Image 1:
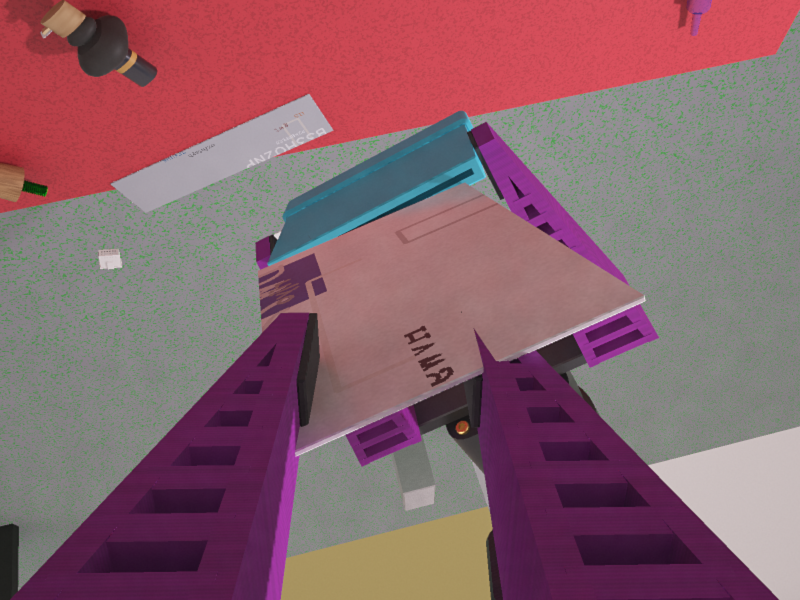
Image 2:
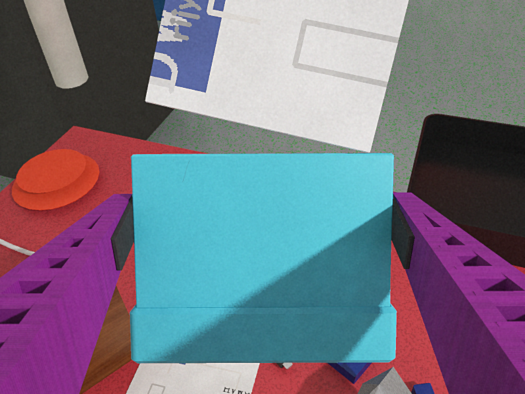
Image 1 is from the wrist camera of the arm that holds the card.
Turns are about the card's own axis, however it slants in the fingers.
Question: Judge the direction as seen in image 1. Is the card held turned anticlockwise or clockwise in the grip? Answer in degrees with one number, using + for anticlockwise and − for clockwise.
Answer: 21
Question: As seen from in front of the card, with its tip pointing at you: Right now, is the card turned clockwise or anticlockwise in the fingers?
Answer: clockwise
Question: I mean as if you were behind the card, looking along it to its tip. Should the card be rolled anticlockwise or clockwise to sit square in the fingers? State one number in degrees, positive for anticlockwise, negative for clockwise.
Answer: -21
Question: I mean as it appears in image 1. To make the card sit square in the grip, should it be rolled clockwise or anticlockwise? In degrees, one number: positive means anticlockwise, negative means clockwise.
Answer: -21
